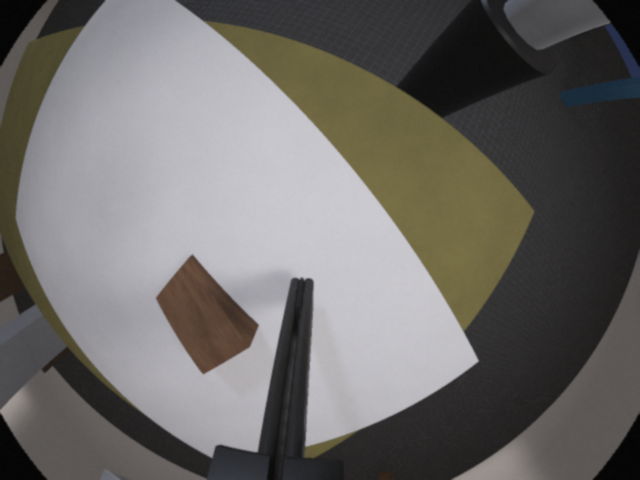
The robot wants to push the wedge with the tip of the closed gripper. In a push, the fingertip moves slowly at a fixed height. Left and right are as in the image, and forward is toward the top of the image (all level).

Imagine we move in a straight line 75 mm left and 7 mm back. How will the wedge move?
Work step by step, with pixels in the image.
The push goes from [302, 292] to [191, 295].
In the image, it goes mostly left.
The center of mass is at [206, 325].
The push's line passes above the center of mass.
Pushing left, above the center of mass, turns it counterclockwise.
Answer: It slides, and turns counterclockwise by about 30° (seen from above).
